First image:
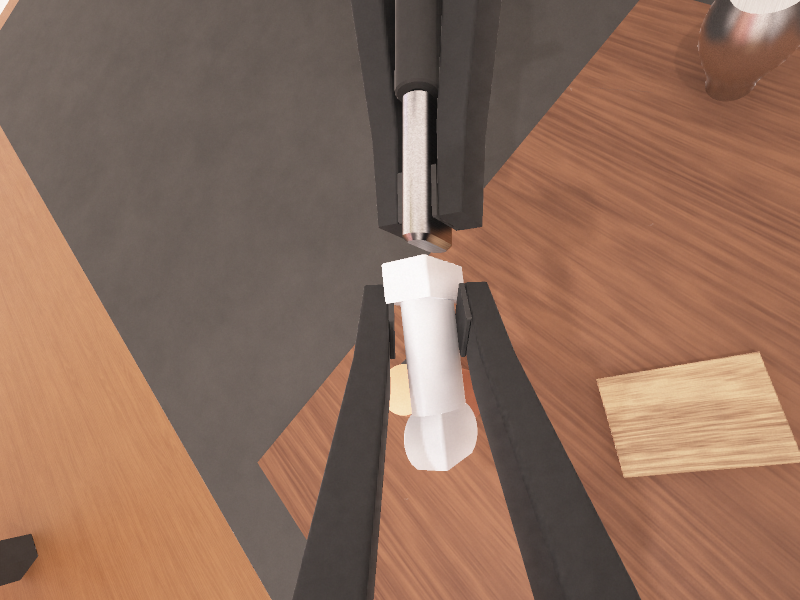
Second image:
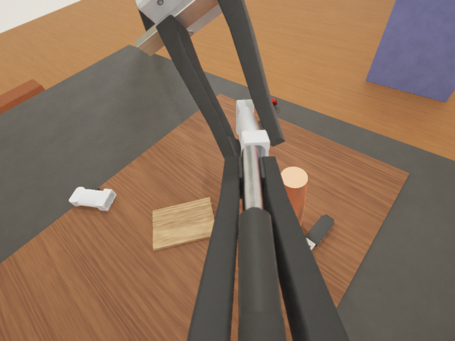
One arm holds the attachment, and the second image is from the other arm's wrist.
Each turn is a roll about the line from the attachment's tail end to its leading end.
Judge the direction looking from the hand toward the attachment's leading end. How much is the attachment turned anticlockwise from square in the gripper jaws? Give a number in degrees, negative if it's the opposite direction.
+31
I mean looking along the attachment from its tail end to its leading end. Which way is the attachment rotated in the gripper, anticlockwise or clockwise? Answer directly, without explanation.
anticlockwise
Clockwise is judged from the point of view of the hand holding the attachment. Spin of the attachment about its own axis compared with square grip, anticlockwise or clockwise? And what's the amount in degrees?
31 degrees anticlockwise
